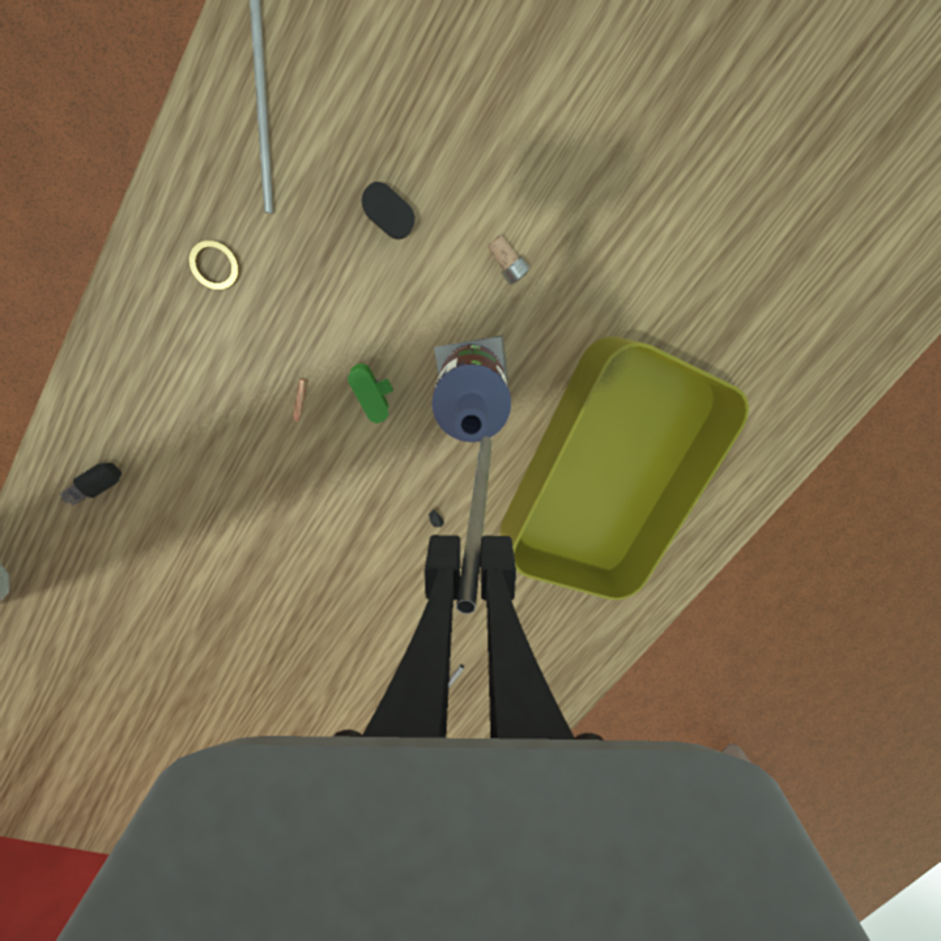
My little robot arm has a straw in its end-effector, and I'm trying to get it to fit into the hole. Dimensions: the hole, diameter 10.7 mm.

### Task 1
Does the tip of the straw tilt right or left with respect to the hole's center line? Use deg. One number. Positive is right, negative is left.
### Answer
5
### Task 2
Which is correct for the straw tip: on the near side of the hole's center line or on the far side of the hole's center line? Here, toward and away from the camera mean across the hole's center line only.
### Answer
far side
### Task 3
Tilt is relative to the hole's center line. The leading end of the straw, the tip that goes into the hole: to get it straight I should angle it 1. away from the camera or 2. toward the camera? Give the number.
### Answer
1
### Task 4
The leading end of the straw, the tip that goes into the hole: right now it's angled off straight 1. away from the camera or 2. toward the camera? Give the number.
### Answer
2
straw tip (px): (486, 441)
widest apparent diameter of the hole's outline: 21 px
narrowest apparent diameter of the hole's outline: 20 px
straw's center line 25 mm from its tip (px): (482, 468)
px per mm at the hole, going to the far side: 1.9
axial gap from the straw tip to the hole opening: 21.2 mm
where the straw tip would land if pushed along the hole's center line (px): (485, 427)
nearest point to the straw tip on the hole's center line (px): (471, 438)
